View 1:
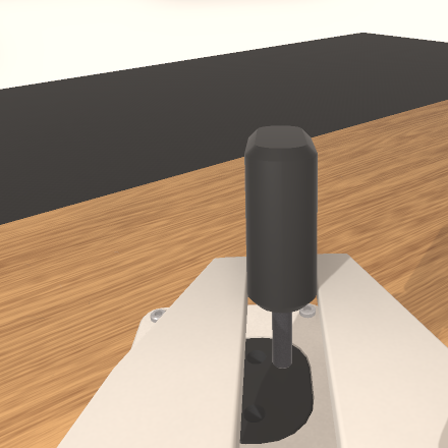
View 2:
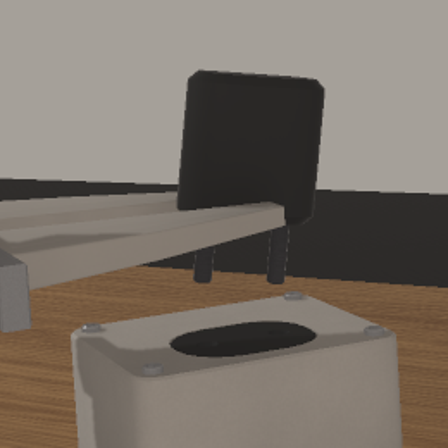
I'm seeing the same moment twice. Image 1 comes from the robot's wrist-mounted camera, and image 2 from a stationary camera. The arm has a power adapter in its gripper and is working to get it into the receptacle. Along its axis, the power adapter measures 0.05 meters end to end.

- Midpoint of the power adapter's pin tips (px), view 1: [281, 340]
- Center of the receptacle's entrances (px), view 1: [255, 383]
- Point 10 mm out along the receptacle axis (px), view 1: [253, 351]
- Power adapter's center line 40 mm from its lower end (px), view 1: [280, 177]
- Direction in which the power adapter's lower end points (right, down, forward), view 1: [0.01, 0.98, 0.18]
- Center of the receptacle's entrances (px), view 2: [243, 338]
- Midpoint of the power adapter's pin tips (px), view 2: [238, 282]
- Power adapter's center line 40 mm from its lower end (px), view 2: [254, 115]
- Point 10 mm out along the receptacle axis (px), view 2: [240, 297]
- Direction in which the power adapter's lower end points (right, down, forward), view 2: [-0.09, 1.00, 0.04]
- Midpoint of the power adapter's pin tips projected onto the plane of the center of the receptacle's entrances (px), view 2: [243, 346]
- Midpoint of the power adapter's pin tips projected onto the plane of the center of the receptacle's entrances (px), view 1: [283, 392]
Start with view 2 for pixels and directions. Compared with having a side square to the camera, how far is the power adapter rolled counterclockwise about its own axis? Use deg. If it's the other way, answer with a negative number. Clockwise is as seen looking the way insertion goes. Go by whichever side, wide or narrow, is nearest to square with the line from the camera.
25
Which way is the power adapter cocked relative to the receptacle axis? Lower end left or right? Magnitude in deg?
Left, 9°
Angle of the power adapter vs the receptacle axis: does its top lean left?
No
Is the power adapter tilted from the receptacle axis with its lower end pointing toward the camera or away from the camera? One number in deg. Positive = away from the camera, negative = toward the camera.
-2
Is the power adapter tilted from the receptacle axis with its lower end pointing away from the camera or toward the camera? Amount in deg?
Toward, 2°
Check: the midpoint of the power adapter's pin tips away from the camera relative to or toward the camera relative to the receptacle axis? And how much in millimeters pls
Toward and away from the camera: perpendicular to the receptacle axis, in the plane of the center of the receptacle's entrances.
Toward, 7.8 mm
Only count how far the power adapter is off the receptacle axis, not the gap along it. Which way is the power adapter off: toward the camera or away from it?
Toward the camera, 7.8 mm.
